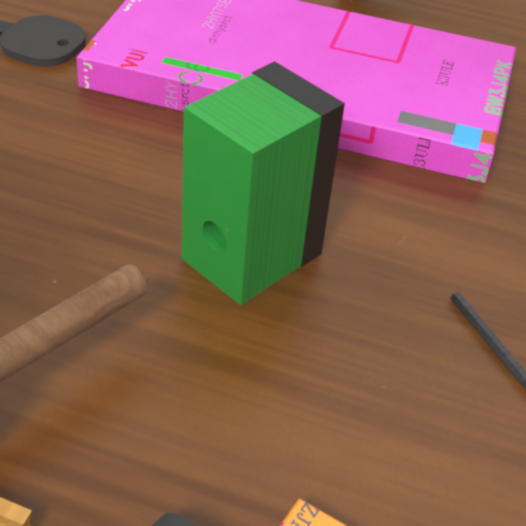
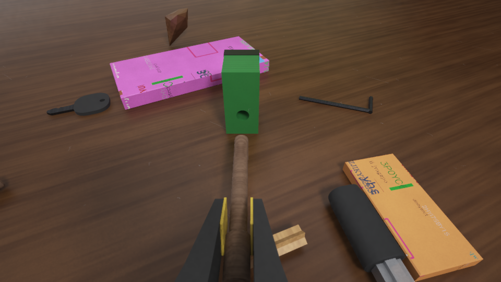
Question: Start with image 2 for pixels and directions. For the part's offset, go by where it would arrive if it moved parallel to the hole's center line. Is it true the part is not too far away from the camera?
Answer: Yes
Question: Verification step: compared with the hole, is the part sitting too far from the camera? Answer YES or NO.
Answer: NO
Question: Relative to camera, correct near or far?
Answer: Far
